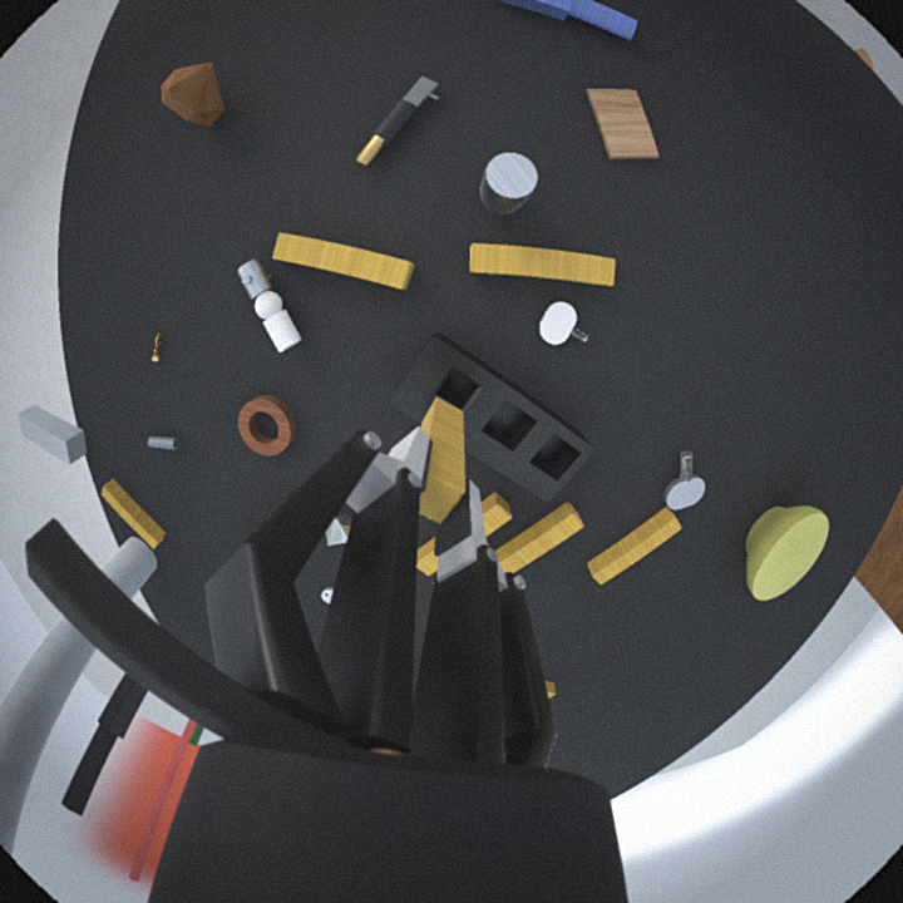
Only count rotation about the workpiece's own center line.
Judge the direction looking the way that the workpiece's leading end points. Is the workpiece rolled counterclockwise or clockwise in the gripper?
counterclockwise

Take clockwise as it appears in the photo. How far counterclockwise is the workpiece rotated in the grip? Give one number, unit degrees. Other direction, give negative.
19.9
